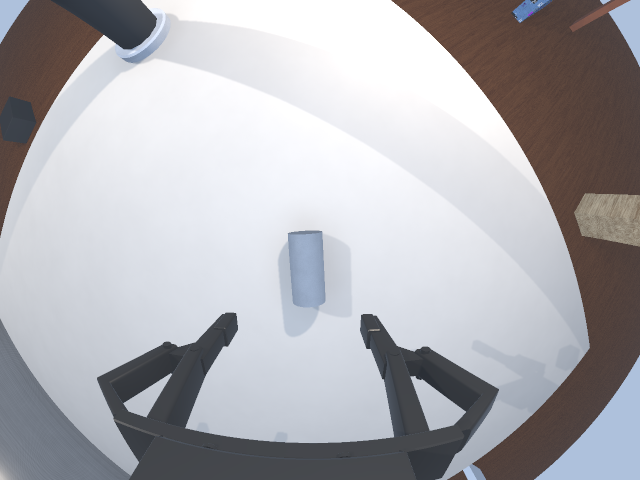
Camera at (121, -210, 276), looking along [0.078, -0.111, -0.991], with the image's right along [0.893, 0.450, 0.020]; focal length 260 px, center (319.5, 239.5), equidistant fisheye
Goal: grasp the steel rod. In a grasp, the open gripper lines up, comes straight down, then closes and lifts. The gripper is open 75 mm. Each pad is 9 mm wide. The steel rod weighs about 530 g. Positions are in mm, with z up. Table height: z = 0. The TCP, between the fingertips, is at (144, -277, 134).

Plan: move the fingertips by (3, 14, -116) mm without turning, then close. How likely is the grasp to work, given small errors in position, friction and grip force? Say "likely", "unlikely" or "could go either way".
likely
